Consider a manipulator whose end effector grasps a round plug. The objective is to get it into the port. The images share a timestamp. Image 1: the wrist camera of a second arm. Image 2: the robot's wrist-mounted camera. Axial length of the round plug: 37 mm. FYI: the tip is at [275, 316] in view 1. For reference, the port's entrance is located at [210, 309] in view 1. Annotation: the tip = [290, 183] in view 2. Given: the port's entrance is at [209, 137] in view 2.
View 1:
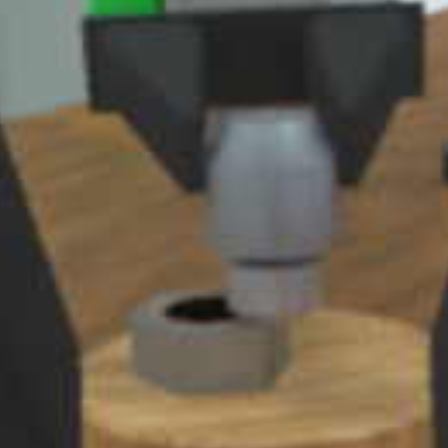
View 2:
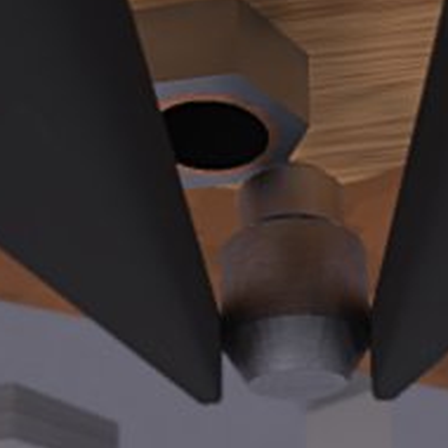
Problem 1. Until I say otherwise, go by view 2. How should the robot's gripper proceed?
Shift the round plug 13.4 mm left and 10.8 mm towards the camera. Then slide it straight in.
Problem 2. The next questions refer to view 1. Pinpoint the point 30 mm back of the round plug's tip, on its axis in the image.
[270, 156]
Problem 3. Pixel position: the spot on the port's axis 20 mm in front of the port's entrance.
[203, 208]
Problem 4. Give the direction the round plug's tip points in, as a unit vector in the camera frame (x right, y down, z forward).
[0.03, 0.90, 0.43]
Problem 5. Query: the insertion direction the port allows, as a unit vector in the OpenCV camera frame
[0.04, 0.89, 0.46]
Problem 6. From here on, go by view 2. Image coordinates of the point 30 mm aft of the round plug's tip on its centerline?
[296, 345]
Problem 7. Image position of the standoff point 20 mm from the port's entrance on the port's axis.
[209, 253]
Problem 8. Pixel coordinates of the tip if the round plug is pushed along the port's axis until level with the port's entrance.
[290, 175]
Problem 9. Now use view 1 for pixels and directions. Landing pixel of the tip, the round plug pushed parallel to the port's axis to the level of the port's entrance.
[276, 323]
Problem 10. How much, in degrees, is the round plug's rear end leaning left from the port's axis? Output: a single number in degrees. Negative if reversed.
-1
